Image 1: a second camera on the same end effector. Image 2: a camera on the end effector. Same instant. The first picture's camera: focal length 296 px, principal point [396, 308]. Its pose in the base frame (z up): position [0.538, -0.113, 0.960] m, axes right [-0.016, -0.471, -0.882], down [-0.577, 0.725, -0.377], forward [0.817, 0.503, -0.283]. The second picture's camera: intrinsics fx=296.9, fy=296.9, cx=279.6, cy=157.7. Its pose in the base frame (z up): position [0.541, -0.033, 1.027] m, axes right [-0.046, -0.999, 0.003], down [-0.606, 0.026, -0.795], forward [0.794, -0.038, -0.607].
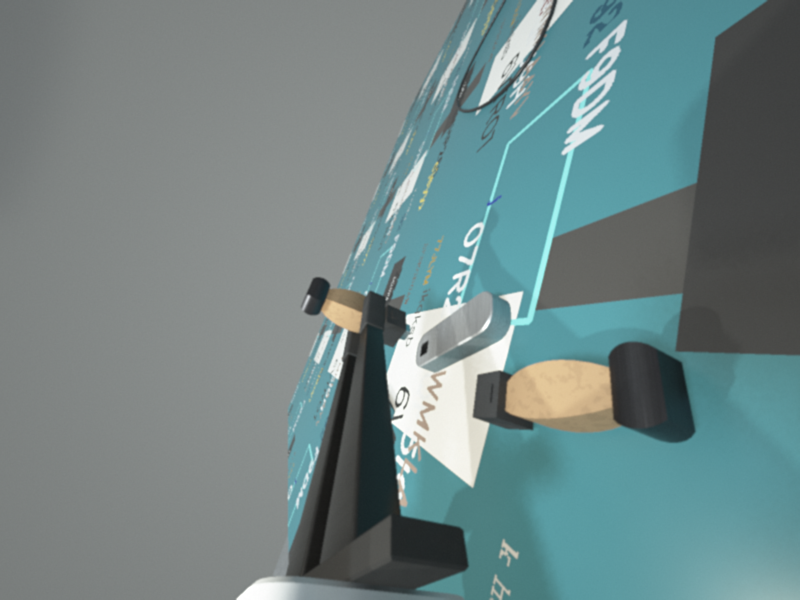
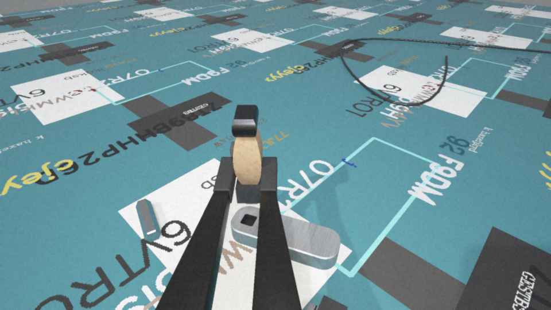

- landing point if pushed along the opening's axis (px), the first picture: [425, 340]
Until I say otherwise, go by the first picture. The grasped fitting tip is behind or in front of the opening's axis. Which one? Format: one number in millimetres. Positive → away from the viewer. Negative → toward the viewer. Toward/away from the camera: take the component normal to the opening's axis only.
2
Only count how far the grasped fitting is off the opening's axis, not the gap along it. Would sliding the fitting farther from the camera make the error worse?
Yes
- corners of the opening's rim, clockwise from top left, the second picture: [245, 213], [257, 216], [252, 226], [239, 222]
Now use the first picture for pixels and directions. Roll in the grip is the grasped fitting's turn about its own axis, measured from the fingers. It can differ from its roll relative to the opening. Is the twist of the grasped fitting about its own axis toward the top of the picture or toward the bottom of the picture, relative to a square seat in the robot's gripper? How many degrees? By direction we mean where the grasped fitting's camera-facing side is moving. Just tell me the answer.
0 deg
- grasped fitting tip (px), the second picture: [252, 200]
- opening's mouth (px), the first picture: [424, 348]
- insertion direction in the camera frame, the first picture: [0.88, 0.38, 0.28]
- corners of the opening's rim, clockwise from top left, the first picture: [421, 344], [428, 339], [427, 352], [419, 357]
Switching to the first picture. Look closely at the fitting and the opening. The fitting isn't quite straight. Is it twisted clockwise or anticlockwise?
anticlockwise
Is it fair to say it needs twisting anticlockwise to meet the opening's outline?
No
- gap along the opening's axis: 12 mm
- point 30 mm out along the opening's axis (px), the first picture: [376, 329]
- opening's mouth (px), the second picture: [248, 219]
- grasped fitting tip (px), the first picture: [407, 332]
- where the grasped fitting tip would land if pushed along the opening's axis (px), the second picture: [253, 214]
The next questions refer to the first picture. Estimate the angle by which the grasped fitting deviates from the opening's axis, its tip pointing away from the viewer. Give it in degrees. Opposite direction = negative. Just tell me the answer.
0
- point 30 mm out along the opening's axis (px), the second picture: [245, 182]
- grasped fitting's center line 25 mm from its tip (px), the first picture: [366, 316]
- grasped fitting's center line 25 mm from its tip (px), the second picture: [249, 166]
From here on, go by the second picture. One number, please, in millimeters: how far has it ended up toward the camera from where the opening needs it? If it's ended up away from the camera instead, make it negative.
-4 mm
